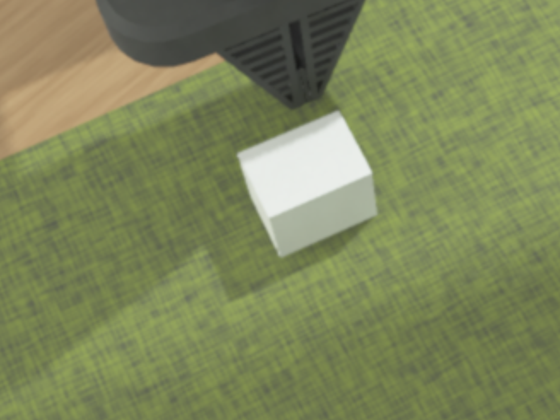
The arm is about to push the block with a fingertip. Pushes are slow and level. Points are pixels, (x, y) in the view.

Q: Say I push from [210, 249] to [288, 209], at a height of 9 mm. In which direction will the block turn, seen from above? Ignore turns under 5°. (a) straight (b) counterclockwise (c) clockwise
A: a
